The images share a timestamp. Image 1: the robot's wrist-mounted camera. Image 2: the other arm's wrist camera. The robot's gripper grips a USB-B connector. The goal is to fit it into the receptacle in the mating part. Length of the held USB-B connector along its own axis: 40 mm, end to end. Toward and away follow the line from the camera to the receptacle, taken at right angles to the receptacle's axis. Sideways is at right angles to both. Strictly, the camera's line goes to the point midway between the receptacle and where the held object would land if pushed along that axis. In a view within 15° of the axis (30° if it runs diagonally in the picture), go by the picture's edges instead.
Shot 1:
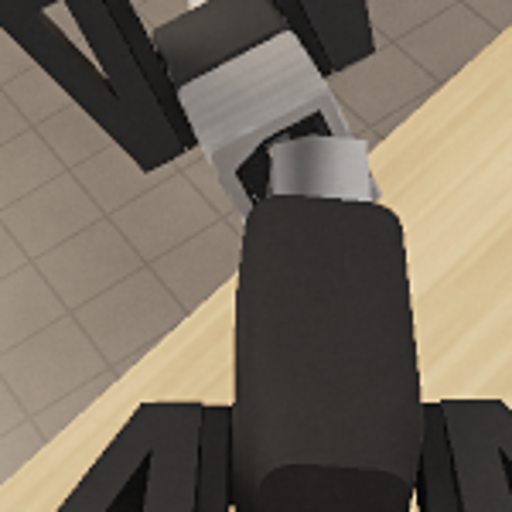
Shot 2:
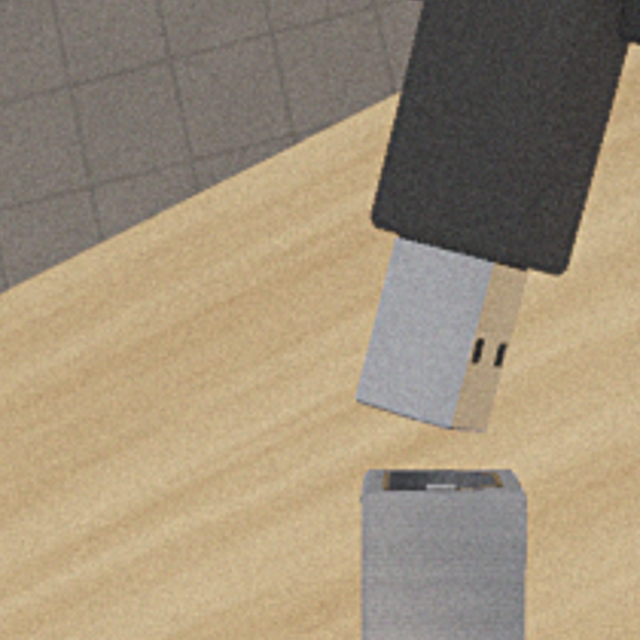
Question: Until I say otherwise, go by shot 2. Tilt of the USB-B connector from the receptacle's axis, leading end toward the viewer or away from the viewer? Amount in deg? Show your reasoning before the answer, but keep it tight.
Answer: If it were straight, the USB-B connector would be seen about 84° from end-on
It's seen about 85° from end-on
Its tail end leans 85 - 84 = 1° away from the viewer, so its leading end points toward the viewer
Answer: Toward, 1 degree

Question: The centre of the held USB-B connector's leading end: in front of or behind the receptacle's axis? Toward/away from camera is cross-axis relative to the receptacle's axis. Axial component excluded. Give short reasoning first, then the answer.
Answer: Shot 2: leading end at (424, 418), receptacle at (442, 480)
Shot 1: leading end at (314, 175), receptacle at (296, 177)
Let g be the gap along the axis, d the offset away from shot 2's camera, and s the offset to the right in shot 2
s ≈ -1.3 mm
In shot 2 it looks 4.4 mm out along the axis: 0.99 g + 0.15 d = 4.4
In shot 1 it looks 0.6 mm out along the axis: 0.5 g + 0.87 d - 0.03 s = 0.6
Solving: g = 4.8 mm, d = -2.1 mm
Answer: In front

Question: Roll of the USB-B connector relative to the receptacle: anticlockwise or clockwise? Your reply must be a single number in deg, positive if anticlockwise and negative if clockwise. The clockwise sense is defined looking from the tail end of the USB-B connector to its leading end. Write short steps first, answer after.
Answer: Across its leading end, its midline runs from (382, 404) to (468, 432)
Matched to the receptacle, that would run from (375, 405) to (473, 430)
So it's rolled about 31° clockwise
Answer: -31

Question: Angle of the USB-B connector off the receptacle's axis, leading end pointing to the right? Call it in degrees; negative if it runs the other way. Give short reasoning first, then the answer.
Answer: Leading end at (424, 418)
20 mm back along its center line: (497, 138)
If it were straight, that would be at (425, 129)
The difference has a component of 72.3 px to the right
At about 14.45 px/mm, that's 72.3 / 14.45 = 5.0 mm
Its tail end leans asin(5.0 / 20) = 14° that way, so its leading end points to the left
Answer: -14
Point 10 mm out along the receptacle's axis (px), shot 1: (326, 232)
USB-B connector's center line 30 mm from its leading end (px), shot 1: (324, 419)
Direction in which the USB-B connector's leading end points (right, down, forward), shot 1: [-0.01, -0.58, 0.82]
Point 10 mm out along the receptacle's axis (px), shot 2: (442, 343)
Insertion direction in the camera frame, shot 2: [0.00, 0.98, 0.21]
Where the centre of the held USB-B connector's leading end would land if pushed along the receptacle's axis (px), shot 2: (424, 484)
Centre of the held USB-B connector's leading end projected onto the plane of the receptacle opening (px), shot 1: (300, 150)
